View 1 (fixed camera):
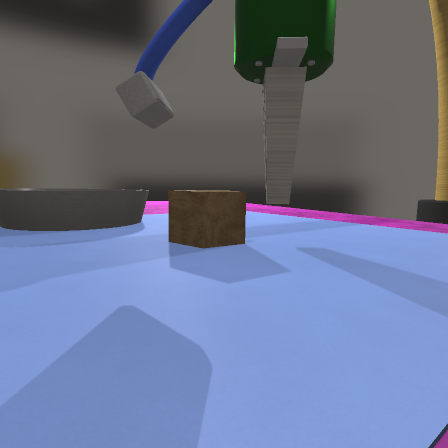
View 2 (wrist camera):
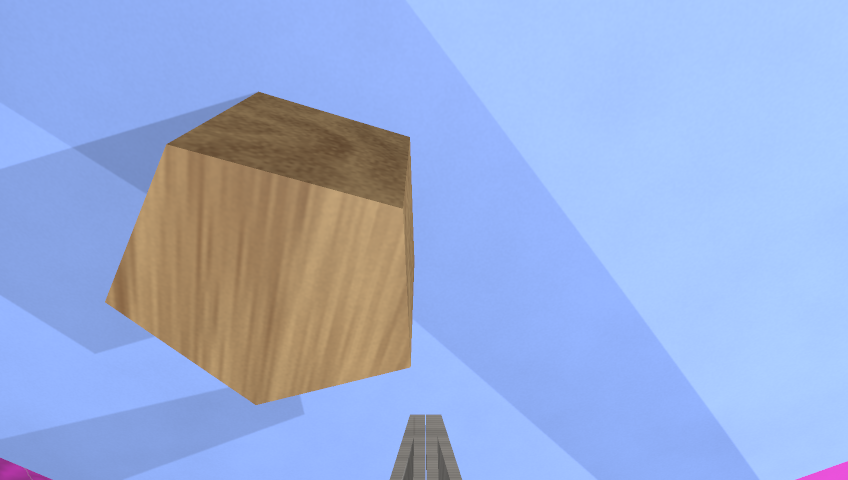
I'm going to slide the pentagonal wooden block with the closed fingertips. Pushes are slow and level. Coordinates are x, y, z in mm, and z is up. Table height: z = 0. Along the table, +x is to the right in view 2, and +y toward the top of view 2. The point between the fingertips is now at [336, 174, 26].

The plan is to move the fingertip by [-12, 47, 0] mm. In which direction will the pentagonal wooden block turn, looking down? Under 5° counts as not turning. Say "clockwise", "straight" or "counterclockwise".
counterclockwise

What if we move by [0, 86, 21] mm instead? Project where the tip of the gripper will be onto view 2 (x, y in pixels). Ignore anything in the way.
[428, 89]
